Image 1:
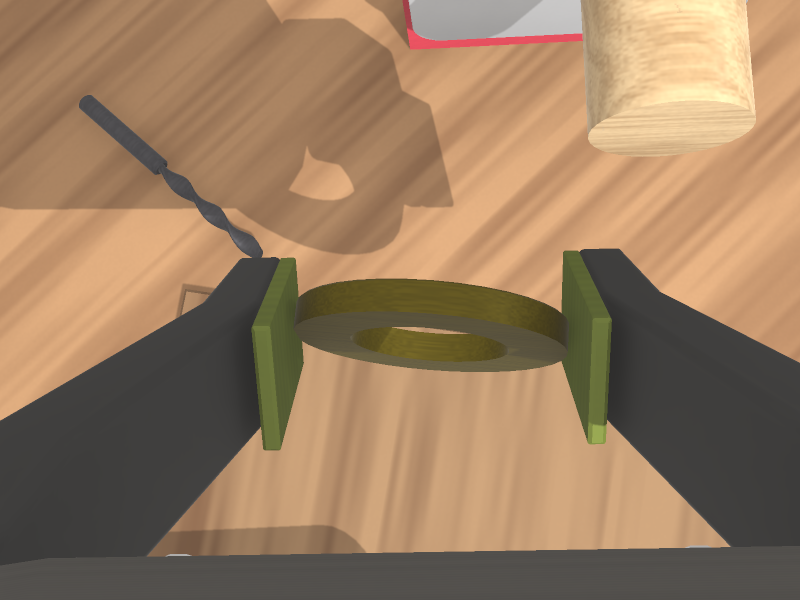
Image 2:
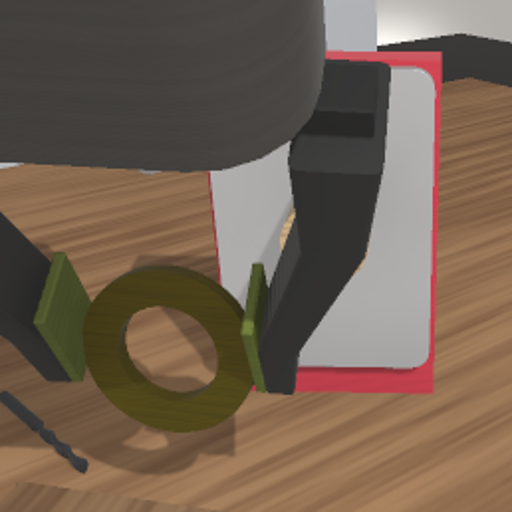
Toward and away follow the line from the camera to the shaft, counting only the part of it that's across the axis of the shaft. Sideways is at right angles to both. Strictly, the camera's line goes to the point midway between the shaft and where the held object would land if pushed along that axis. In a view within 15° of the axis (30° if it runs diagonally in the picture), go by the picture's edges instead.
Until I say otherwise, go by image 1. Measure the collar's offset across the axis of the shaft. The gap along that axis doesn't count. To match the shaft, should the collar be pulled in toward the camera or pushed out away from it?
Pulled in
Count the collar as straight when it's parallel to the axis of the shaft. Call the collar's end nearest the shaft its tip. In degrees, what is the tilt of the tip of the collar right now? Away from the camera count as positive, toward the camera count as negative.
+5.2°
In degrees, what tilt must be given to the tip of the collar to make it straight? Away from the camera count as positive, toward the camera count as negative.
-5.2°
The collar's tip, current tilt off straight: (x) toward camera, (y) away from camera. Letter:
y
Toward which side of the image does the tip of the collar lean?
Right
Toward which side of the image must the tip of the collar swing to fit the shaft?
Left
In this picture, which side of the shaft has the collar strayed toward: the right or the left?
It has strayed toward the left.
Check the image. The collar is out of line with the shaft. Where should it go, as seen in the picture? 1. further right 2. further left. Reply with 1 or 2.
1
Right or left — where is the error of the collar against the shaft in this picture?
Left
